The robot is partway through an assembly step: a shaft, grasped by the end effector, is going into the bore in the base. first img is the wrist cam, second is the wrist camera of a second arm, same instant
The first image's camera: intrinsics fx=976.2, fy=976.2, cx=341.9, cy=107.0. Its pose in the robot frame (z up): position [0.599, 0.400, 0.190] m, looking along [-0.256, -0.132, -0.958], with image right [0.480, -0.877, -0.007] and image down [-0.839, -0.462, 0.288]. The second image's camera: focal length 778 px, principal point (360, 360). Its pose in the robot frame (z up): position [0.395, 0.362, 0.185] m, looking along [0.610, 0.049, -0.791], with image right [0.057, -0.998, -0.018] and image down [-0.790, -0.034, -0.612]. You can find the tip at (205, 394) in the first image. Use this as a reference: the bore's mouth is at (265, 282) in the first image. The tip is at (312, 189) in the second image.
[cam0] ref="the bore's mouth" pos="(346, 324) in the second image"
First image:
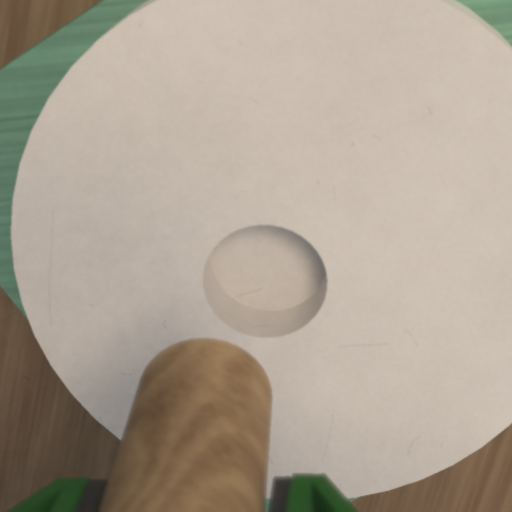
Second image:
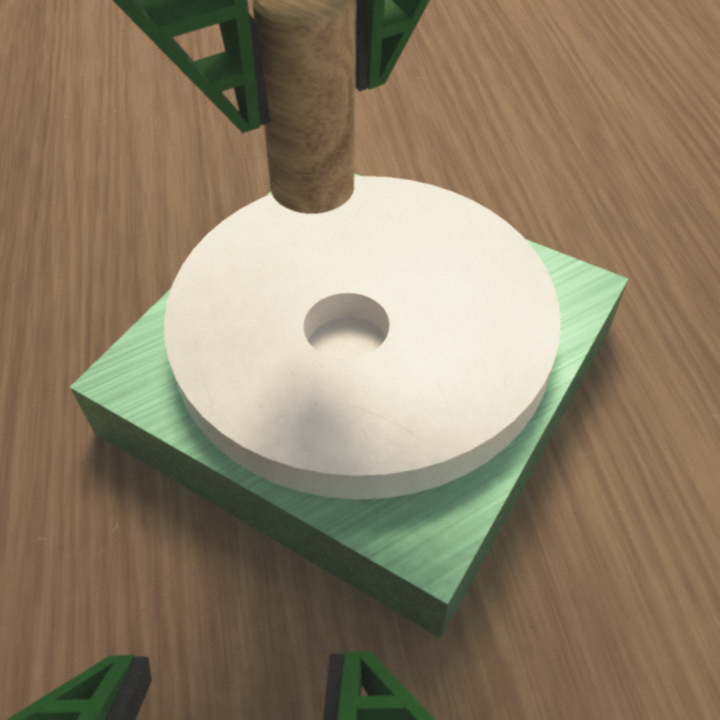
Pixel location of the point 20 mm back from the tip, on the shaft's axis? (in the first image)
(187, 491)
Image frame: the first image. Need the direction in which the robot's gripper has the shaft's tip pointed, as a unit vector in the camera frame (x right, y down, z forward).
[-0.03, -0.27, 0.96]
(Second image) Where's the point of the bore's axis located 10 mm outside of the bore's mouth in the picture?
(345, 298)
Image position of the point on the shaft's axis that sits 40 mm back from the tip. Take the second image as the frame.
(304, 4)
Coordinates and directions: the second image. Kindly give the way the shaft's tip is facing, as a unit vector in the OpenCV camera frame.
[-0.01, 0.64, 0.77]
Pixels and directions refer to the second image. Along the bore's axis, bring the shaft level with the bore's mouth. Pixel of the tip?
(323, 318)
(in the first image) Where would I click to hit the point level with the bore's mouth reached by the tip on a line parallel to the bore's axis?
(239, 258)
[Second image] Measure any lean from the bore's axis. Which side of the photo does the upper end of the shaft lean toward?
The right.
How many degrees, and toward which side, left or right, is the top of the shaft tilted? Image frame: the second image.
2 degrees, right
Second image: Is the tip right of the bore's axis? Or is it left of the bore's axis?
Left
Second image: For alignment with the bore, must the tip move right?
Yes
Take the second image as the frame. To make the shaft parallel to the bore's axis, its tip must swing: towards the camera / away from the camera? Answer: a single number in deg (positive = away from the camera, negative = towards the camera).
2
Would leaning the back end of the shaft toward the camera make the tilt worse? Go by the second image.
No
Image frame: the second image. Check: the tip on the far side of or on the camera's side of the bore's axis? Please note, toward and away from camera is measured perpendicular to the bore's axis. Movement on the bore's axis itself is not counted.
Far side
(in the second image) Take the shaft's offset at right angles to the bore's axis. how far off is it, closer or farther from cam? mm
farther, 2.7 mm
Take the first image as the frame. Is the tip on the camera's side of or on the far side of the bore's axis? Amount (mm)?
Camera's side, 3.6 mm
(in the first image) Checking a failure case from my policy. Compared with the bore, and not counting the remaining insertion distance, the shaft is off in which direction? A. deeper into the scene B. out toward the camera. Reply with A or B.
B
